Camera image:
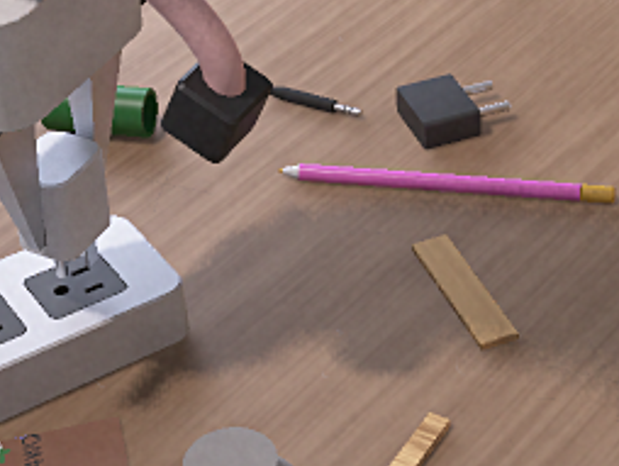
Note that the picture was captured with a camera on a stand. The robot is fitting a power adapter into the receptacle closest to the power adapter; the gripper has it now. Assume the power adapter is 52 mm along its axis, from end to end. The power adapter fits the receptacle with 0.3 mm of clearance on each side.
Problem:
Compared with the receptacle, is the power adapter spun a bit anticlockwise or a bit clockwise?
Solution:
anticlockwise

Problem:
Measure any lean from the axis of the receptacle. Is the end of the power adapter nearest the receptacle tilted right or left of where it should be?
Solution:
left
